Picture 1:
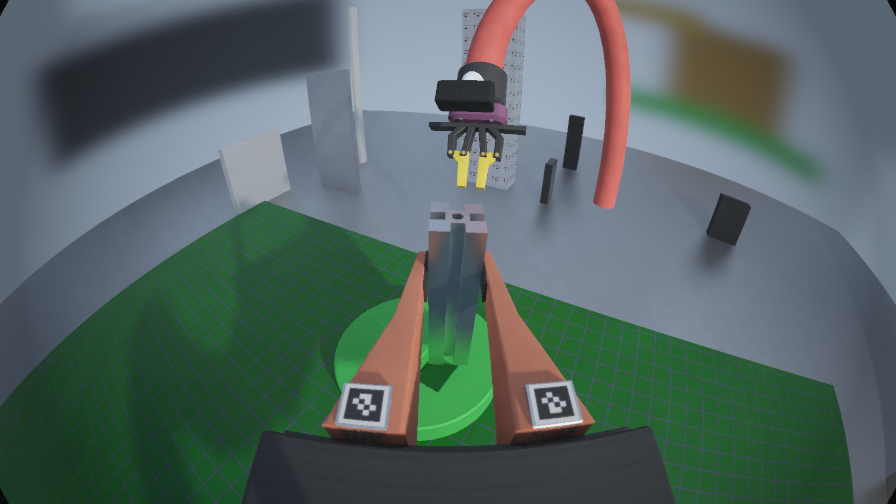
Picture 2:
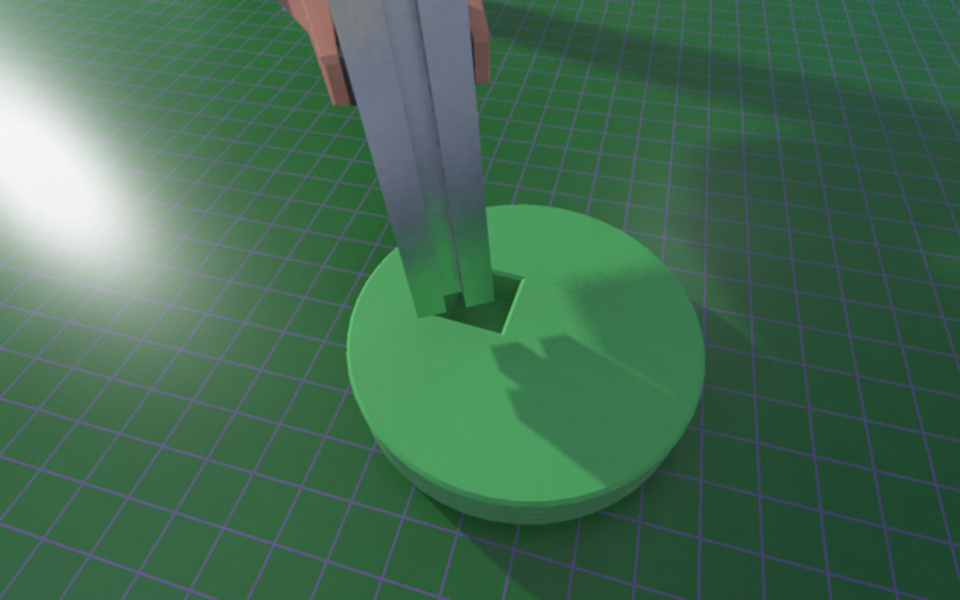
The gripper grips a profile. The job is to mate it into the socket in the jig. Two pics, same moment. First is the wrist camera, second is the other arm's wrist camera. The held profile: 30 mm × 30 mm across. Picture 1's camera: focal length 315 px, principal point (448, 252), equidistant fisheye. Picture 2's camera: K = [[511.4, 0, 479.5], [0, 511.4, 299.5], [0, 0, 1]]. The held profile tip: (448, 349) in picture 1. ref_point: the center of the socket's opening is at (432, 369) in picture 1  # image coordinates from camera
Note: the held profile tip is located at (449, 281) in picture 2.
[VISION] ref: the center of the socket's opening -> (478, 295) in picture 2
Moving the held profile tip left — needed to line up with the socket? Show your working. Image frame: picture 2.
Tip at (449, 281), socket at (478, 295)
Gap along the axis ≈ 21.2 mm
Pushed straight in, it lands at (452, 312)
Its miss has a component of 27.5 px left
Scale that way ≈ 2.27 px/mm
Offset = 27.5 / 2.27 = 12.1 mm
=> no
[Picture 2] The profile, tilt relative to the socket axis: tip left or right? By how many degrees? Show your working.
Tip at (449, 281)
50 mm back along its center line: (429, 180)
If it were straight, that would be at (437, 184)
The difference has a component of 7.3 px left
At about 3.08 px/mm, that's 7.3 / 3.08 = 2.4 mm
Its top leans asin(2.4 / 50) = 3° that way, so its tip points right
=> right, 3 degrees
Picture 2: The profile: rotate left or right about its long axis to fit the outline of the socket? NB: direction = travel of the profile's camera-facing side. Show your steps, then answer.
Across its tip, its midline runs from (412, 290) to (485, 273)
Matched to the socket, that would run from (415, 274) to (484, 289)
So it's rolled about 32° right
=> left
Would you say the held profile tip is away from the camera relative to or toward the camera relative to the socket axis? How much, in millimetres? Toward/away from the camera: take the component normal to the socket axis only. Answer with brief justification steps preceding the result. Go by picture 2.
Picture 2: tip at (449, 281), socket at (478, 295)
Picture 1: tip at (448, 349), socket at (432, 369)
Let g be the gap along the axis, d the offset away from picture 2's camera, and s the offset to the right in picture 2
s ≈ -12.1 mm
In picture 2 it looks 6.3 mm out along the axis: 0.61 g + 0.79 d + 0.03 s = 6.3
In picture 1 it looks 15.9 mm out along the axis: 0.56 g - 0.81 d + 0.19 s = 15.9
Solving: g = 21.1 mm, d = -7.9 mm
=> toward, 7.9 mm
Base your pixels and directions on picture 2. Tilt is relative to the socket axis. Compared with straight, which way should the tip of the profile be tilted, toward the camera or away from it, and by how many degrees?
Away from the camera, 3°
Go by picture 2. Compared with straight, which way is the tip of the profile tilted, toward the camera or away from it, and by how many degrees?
Toward the camera, 3°
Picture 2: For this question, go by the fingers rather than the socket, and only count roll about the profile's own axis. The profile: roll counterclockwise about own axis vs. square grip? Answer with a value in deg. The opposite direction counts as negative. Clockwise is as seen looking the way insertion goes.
0
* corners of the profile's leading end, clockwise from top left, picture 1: (430, 333), (466, 334), (467, 365), (428, 364)
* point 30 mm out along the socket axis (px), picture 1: (431, 348)
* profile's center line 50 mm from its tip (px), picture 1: (451, 308)
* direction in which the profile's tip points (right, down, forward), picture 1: [-0.04, 0.79, 0.61]
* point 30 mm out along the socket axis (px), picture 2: (476, 250)
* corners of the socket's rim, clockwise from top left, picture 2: (458, 263), (521, 278), (501, 332), (434, 313)
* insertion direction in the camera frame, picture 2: [0.03, 0.60, 0.80]
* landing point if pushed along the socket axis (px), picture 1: (448, 363)
